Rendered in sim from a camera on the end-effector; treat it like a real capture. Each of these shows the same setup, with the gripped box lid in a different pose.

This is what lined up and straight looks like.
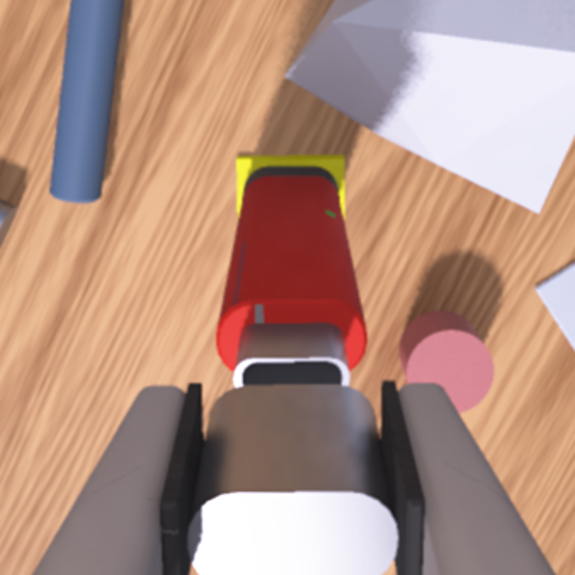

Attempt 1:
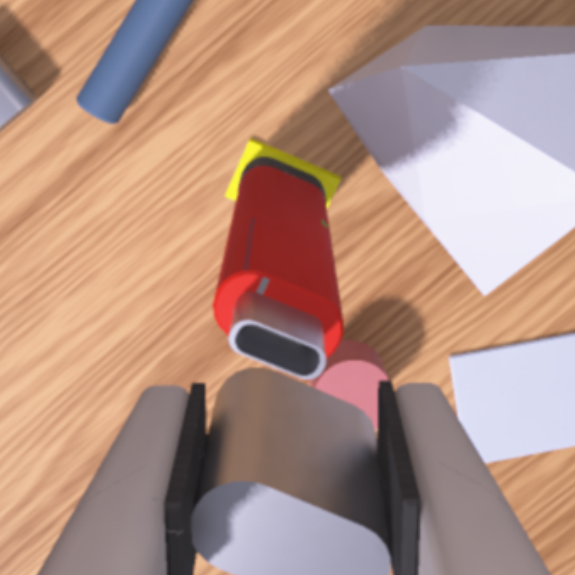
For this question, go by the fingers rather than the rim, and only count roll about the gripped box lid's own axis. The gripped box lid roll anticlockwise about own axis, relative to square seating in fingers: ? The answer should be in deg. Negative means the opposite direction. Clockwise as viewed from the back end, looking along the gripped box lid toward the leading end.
-26
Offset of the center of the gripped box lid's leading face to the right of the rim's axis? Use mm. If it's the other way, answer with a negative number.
+2.6
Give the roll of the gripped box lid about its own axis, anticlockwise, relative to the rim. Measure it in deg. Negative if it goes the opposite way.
-2
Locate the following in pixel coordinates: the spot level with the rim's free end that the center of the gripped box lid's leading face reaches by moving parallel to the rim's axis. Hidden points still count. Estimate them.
(294, 328)

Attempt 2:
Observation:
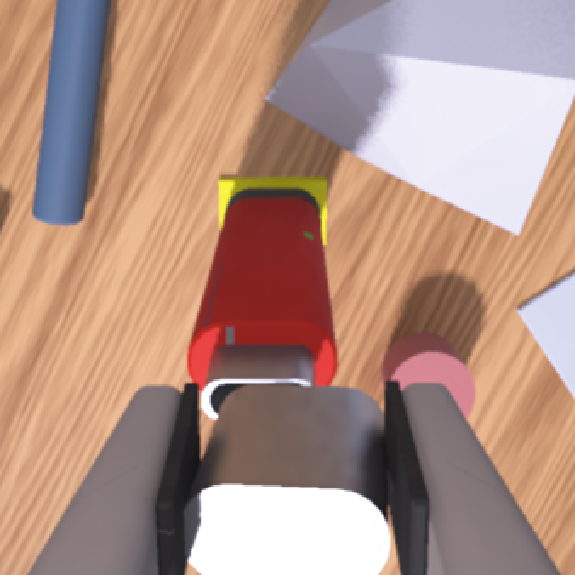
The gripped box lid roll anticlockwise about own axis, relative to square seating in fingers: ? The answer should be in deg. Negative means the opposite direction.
0
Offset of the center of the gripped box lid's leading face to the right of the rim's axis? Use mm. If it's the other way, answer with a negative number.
+5.7
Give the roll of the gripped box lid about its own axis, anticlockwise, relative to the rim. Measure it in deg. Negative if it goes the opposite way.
0
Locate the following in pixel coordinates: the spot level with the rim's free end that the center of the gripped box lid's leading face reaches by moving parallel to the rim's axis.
(300, 381)

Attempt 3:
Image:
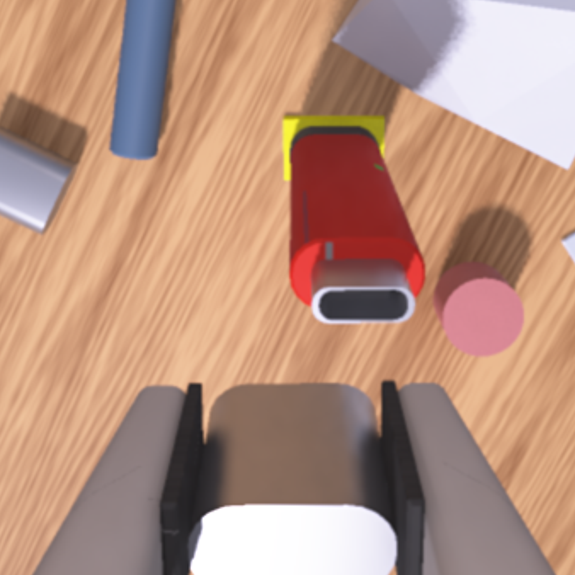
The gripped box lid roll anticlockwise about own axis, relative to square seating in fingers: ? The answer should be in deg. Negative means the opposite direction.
0
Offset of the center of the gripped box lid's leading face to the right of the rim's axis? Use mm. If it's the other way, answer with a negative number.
-11.4
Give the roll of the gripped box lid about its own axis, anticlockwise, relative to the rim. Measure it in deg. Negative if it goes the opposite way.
0
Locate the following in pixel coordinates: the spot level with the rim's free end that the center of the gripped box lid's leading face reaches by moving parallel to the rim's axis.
(292, 322)

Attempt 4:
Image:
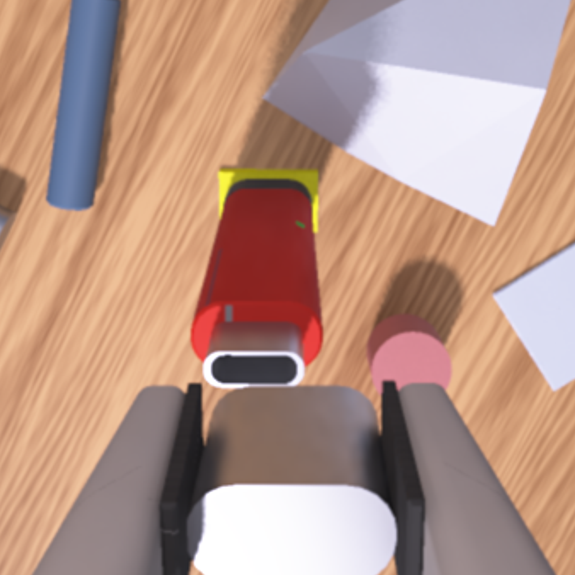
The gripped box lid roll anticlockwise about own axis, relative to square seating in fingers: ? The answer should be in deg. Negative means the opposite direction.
0
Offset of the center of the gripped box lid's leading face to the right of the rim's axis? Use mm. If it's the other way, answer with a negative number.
+6.0
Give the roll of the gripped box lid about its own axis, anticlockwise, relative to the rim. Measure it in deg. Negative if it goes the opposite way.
+1
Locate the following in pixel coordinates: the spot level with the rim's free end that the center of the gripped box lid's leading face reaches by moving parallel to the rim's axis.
(293, 328)
